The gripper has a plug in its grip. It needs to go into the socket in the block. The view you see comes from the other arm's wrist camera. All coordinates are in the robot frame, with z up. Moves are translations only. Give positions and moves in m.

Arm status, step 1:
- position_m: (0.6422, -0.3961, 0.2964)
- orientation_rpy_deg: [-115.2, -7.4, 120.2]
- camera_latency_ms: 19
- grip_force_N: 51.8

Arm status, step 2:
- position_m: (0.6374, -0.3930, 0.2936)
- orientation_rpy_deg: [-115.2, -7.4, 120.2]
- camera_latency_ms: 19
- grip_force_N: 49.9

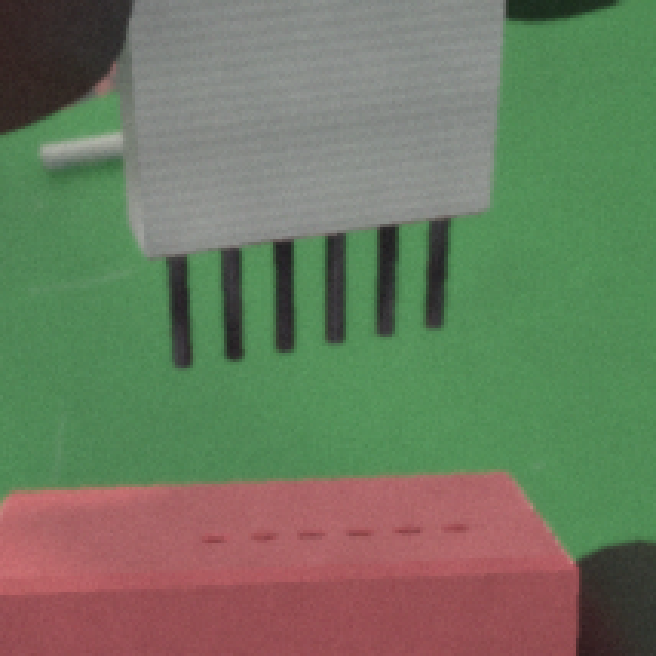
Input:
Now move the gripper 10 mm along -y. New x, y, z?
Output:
(0.6374, -0.4030, 0.2936)

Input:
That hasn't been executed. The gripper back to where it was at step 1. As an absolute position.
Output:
(0.6422, -0.3961, 0.2964)
